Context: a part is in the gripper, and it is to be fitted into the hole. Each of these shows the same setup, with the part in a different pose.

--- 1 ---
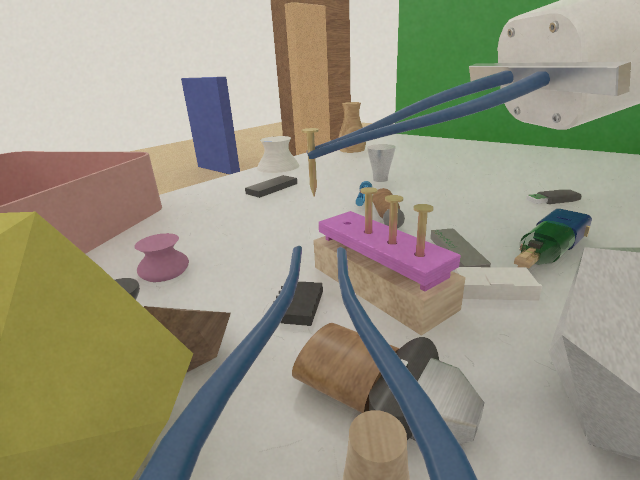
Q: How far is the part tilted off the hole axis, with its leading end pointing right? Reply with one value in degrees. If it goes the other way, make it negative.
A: 0
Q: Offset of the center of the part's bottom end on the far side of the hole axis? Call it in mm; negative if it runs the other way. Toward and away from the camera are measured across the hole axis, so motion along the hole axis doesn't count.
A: -4
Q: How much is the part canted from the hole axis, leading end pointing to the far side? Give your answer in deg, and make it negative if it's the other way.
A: 0
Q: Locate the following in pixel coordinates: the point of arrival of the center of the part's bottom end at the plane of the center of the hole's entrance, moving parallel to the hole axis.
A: (315, 226)
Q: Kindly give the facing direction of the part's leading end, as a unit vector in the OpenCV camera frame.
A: [0.05, 0.90, 0.43]

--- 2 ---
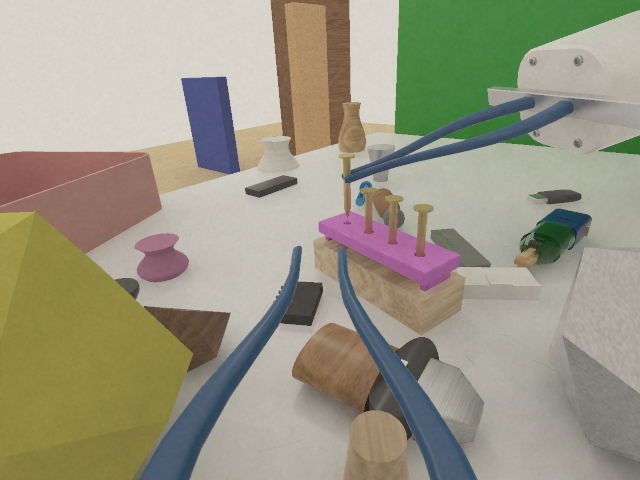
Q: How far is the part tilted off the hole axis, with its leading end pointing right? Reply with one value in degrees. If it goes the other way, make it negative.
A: 0
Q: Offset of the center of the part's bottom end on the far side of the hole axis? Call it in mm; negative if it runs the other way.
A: 0
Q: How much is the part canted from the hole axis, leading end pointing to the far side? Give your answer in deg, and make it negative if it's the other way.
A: 0
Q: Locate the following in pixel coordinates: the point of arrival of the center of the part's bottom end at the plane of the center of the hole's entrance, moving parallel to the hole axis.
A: (347, 222)
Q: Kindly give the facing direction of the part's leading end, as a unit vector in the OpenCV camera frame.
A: [0.05, 0.90, 0.43]
